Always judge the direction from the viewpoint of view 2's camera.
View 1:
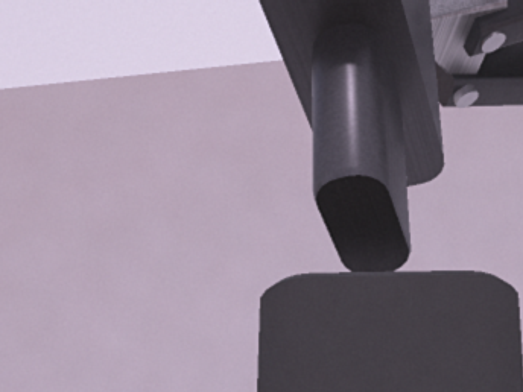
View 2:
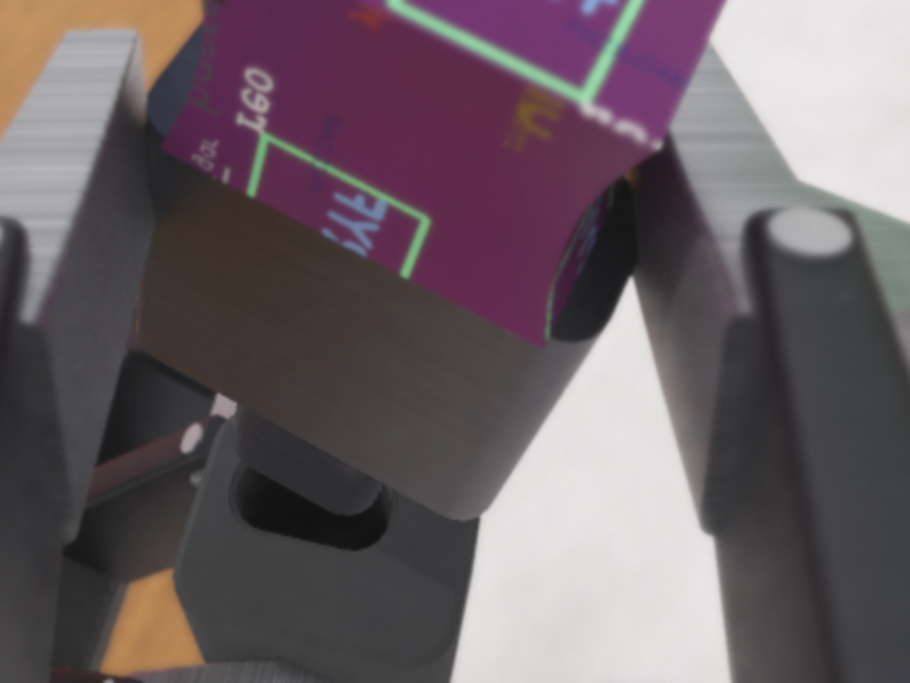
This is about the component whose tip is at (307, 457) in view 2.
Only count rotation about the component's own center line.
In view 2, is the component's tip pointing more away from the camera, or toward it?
away
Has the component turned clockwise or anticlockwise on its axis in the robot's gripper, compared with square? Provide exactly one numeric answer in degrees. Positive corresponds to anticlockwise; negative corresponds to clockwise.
-27
